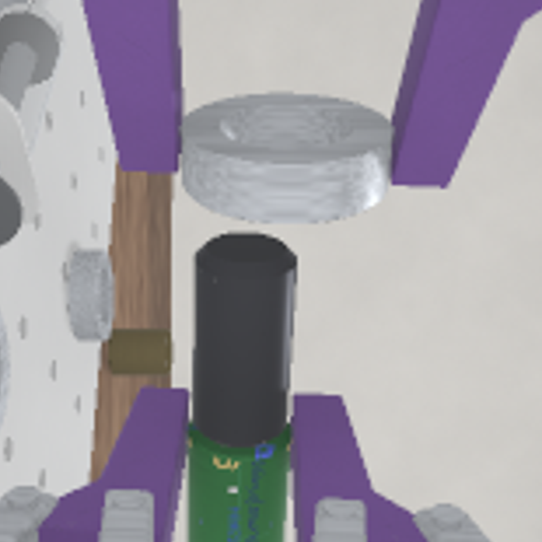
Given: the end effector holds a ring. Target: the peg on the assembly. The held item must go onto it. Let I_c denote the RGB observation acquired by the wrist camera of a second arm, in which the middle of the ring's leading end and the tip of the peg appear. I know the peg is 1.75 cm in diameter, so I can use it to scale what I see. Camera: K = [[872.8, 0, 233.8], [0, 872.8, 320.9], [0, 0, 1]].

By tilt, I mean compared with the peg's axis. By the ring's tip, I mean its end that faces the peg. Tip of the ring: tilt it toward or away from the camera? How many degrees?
Toward, 4.4°
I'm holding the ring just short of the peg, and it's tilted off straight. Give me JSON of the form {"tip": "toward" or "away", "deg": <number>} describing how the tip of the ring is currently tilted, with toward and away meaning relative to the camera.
{"tip": "away", "deg": 4.4}
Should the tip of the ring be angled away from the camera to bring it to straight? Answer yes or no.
no
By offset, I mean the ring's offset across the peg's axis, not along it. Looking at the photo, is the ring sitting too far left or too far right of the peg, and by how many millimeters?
Too far right, 5.9 mm
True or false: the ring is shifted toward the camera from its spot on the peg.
False
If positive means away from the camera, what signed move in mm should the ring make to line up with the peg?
-4.5 mm
